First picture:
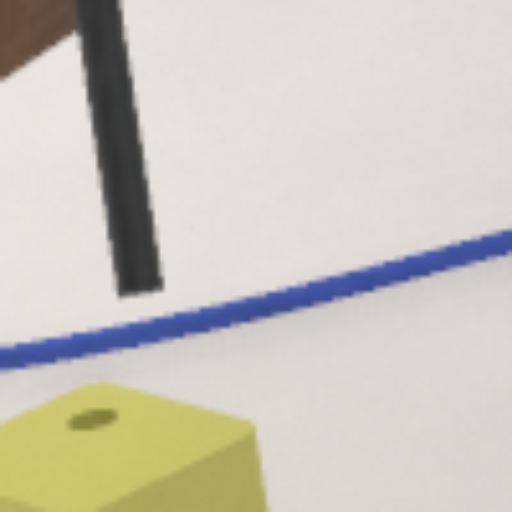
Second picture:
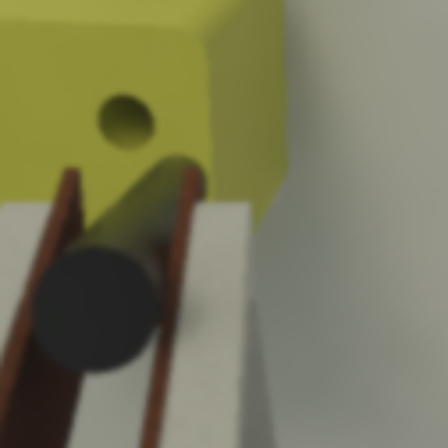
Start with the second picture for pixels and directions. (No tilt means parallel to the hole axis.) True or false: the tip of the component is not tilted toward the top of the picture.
True
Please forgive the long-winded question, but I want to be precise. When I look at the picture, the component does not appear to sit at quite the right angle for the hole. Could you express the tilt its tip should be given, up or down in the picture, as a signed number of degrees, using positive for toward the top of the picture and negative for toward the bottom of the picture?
+18°
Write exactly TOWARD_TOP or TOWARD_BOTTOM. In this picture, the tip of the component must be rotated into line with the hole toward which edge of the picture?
TOWARD_TOP
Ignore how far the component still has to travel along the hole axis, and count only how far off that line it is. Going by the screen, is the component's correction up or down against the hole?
The correction is up on the screen.
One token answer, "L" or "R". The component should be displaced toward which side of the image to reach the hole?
L
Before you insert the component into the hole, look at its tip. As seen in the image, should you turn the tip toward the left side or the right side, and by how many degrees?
The right side, 13 degrees
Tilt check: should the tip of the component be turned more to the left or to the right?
right
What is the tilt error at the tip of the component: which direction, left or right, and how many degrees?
Left, 13°
